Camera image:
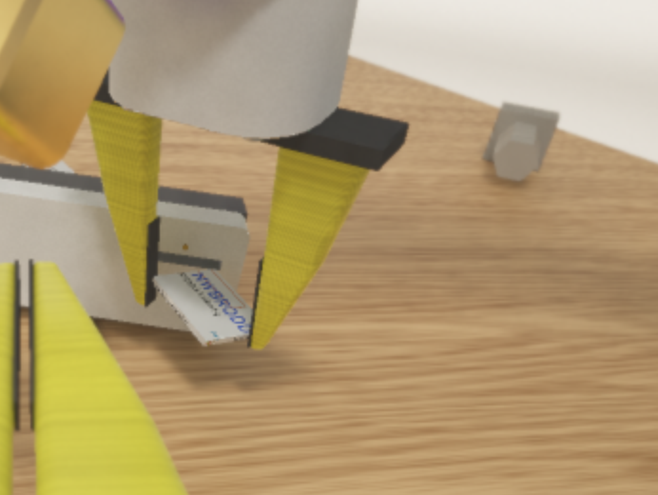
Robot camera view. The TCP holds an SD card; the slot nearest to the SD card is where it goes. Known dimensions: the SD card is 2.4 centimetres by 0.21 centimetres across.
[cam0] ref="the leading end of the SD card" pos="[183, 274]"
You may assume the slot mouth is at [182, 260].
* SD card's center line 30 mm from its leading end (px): [234, 334]
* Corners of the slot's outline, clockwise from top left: [145, 249], [222, 260], [220, 270], [143, 259]
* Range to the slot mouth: 28.4 cm
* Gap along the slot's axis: 9 mm
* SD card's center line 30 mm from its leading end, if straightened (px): [186, 315]
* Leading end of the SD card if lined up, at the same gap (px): [183, 270]
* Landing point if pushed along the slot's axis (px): [182, 263]
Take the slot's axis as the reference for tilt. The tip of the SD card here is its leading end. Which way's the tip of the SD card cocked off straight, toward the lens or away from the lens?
Toward
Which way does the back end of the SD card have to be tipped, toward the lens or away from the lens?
Toward the lens
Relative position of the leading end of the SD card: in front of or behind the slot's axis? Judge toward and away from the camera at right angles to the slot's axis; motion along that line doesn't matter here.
Behind
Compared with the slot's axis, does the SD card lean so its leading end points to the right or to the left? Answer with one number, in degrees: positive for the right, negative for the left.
-26.9
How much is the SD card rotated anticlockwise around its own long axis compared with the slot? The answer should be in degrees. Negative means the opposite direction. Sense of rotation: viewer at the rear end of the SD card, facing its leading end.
-2.2
